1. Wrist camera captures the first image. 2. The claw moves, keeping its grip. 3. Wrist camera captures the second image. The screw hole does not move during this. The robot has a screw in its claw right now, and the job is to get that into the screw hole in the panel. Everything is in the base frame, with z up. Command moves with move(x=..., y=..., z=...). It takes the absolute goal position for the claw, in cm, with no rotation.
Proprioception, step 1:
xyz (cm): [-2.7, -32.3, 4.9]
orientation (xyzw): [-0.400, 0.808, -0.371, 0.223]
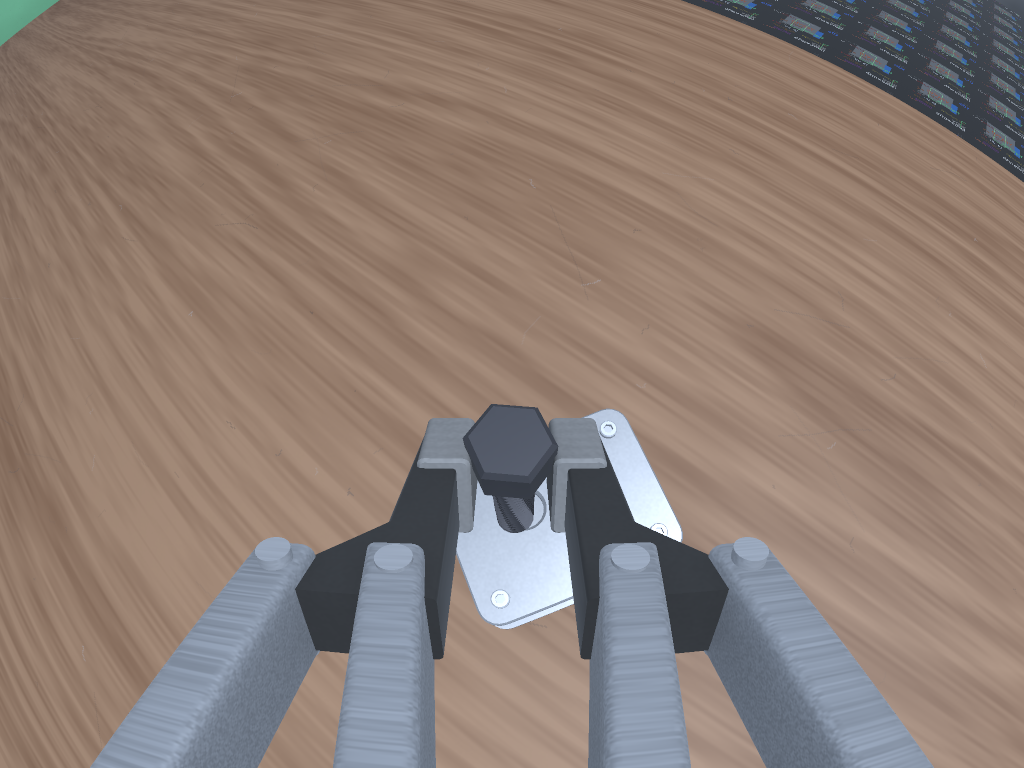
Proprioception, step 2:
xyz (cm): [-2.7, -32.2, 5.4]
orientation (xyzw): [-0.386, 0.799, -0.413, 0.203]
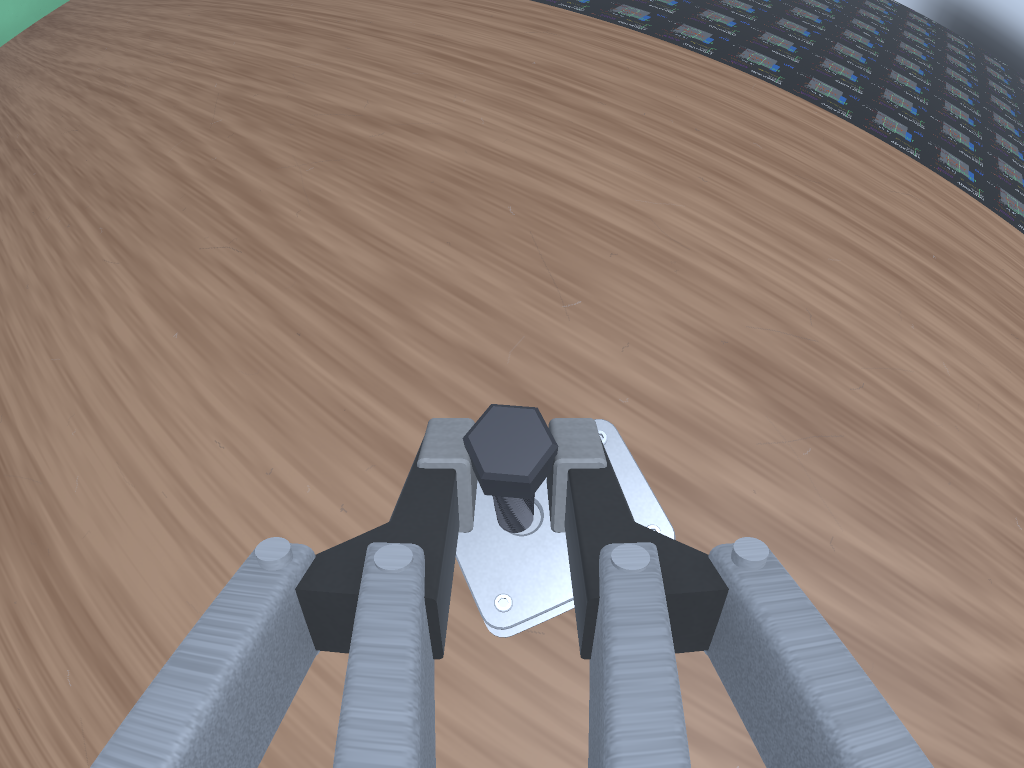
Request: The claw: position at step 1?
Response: [-2.7, -32.3, 4.9]
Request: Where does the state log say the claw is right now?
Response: [-2.7, -32.2, 5.4]
